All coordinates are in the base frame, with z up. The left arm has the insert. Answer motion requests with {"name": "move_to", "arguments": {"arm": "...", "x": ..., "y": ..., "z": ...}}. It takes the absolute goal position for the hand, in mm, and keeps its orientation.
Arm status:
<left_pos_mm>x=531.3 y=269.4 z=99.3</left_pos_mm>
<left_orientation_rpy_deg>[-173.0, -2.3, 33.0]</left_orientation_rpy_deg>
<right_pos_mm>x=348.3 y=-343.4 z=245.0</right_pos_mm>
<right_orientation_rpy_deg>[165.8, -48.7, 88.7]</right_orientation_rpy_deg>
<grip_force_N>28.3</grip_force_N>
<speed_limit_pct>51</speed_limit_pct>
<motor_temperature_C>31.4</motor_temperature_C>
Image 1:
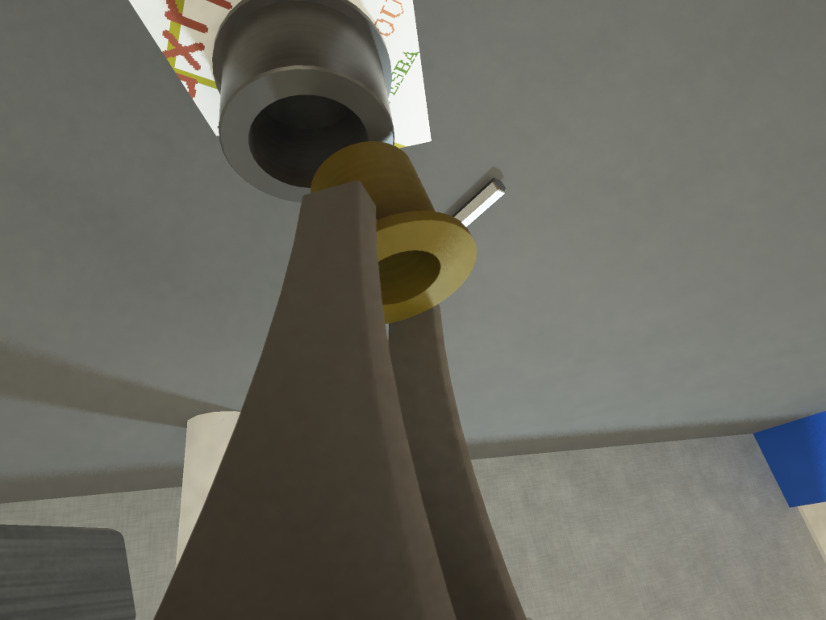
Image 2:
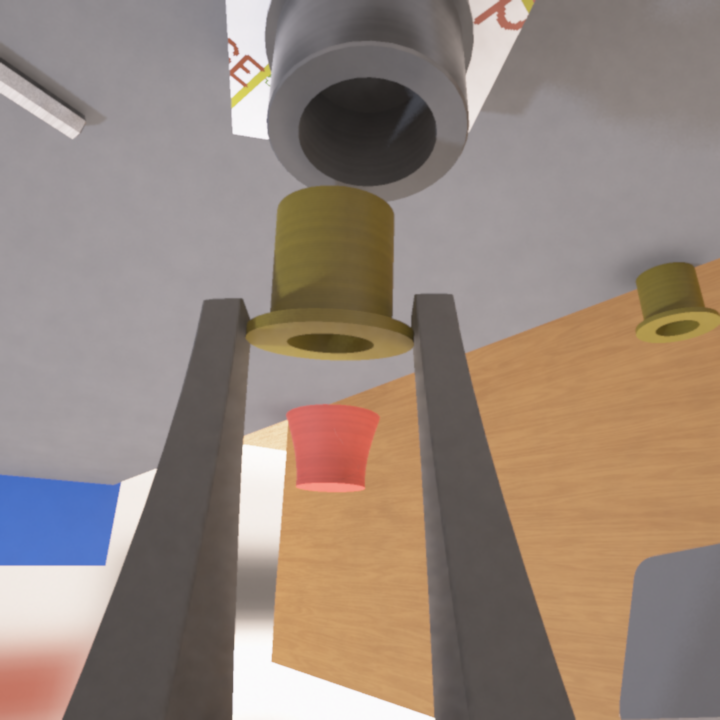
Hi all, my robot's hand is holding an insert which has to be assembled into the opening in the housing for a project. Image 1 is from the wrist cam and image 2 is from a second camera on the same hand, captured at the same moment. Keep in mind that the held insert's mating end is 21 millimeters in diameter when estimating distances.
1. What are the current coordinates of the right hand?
x=348.3 y=-343.4 z=245.0
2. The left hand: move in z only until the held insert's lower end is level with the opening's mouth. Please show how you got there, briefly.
Now at x=531.3 y=269.4 z=99.3
Move by x=0.0 y=0.0 z=-10.0
x: 531.3 + 0.0 = 531.3
y: 269.4 + 0.0 = 269.4
z: 99.3 - 10.0 = 89.3
So: {"name": "move_to", "arguments": {"arm": "left", "x": 531.3, "y": 269.4, "z": 89.3}}
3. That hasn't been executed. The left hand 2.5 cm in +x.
{"name": "move_to", "arguments": {"arm": "left", "x": 556.3, "y": 269.4, "z": 99.3}}
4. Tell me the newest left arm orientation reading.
[-173.0, -2.3, 33.0]
